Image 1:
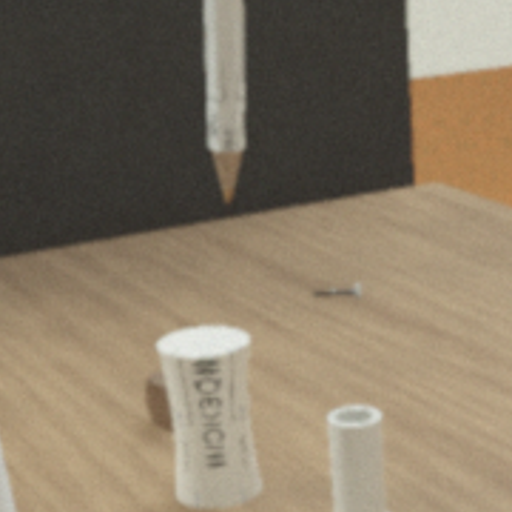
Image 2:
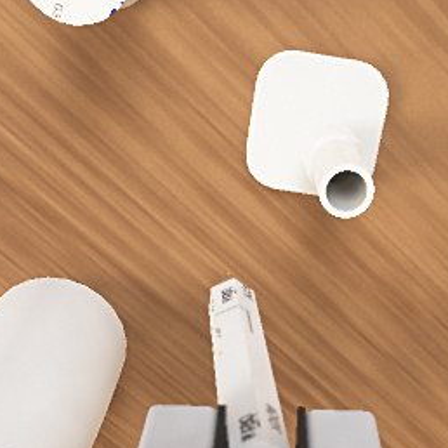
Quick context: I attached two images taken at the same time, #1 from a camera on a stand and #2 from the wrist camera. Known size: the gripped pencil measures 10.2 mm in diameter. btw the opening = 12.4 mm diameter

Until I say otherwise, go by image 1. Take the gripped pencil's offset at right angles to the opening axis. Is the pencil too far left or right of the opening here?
left

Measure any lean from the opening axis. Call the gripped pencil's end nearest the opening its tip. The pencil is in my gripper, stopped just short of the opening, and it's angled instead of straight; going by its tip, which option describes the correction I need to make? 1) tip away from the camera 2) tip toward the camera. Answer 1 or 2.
2

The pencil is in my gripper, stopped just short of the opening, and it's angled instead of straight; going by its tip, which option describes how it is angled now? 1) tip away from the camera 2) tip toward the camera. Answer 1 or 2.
1

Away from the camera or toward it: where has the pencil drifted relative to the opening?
Away from it

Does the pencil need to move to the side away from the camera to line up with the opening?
No

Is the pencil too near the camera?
No

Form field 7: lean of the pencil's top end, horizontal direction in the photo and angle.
Right, 4°
